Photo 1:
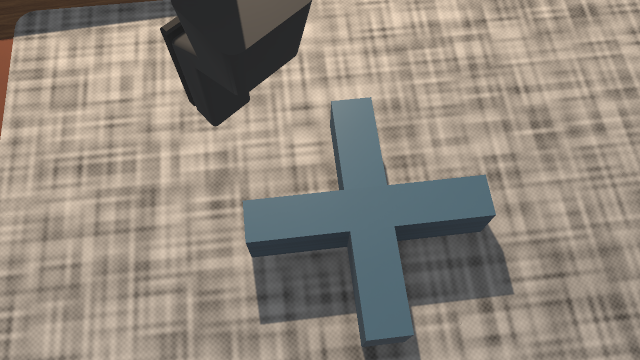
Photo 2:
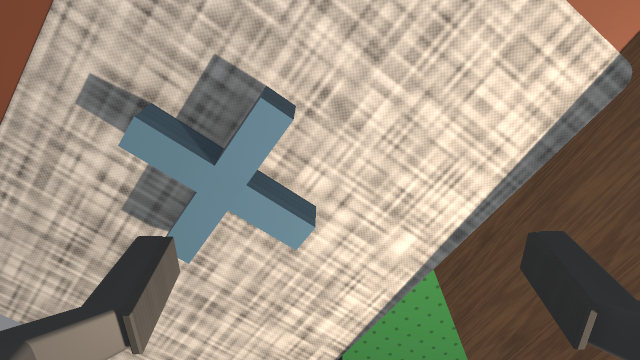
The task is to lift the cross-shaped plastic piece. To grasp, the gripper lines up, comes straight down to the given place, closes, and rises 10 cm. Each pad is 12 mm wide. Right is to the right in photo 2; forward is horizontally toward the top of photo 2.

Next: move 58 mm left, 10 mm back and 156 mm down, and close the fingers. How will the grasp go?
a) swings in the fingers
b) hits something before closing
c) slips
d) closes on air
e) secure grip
b

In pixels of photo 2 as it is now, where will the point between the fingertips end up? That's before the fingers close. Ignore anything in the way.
[238, 114]

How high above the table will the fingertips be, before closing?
18 mm

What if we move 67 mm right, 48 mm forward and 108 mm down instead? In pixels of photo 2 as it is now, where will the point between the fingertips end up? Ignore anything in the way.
[484, 24]

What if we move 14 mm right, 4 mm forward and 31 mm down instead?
[385, 189]

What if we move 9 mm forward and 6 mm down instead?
[349, 212]

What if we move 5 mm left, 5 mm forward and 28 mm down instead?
[329, 189]

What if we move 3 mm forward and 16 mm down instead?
[346, 213]

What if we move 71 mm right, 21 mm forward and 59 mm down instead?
[528, 114]
